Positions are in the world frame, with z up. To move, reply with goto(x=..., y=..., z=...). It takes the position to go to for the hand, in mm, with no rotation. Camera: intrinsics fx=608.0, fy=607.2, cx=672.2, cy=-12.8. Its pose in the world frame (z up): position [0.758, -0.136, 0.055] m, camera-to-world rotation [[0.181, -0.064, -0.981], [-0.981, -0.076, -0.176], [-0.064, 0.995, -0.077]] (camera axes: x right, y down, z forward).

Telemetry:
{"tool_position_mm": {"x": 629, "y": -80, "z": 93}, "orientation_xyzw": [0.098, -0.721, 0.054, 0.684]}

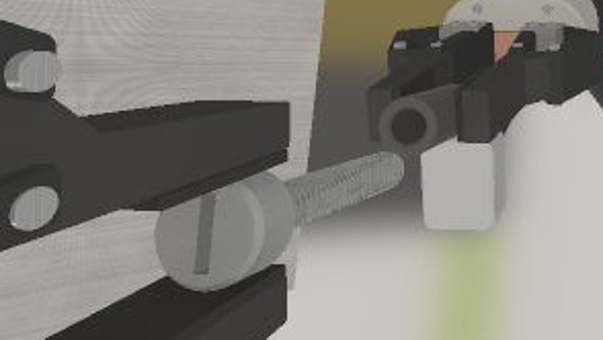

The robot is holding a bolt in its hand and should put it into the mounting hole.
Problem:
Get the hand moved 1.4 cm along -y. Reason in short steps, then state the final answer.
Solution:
Now at {"x": 629, "y": -80, "z": 93}
Move by {"x": 0, "y": -14, "z": 0}
x: 629 + 0 = 629
y: -80 - 14 = -94
z: 93 + 0 = 93
=> goto(x=629, y=-94, z=93)
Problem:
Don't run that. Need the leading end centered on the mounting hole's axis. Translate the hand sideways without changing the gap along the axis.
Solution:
goto(x=628, y=-74, z=86)
